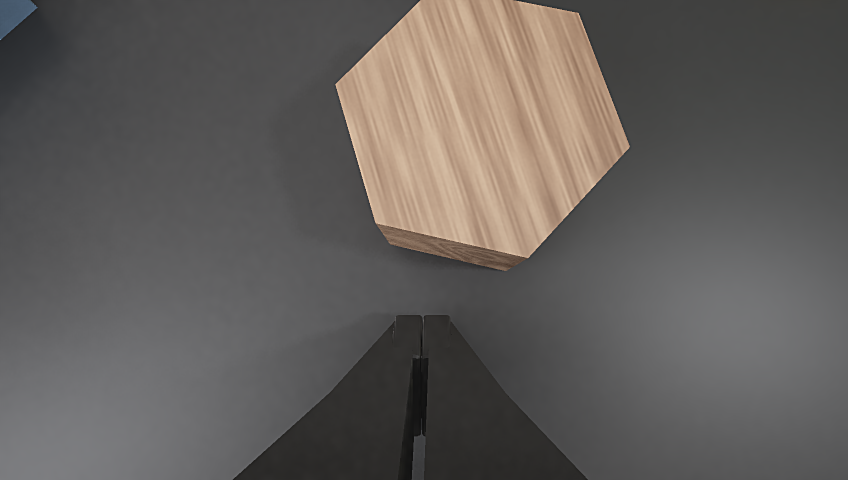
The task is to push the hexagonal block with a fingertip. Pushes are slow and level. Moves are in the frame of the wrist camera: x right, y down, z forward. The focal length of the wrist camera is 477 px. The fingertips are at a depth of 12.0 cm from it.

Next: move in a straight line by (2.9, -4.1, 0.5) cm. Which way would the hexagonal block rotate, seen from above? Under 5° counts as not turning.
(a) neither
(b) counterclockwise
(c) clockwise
b

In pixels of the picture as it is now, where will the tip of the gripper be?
(532, 191)

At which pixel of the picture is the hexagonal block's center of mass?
(474, 141)

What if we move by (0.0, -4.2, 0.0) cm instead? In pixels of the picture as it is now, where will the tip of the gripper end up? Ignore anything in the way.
(423, 186)

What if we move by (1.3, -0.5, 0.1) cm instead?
(474, 329)

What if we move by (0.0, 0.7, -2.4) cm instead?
(423, 415)
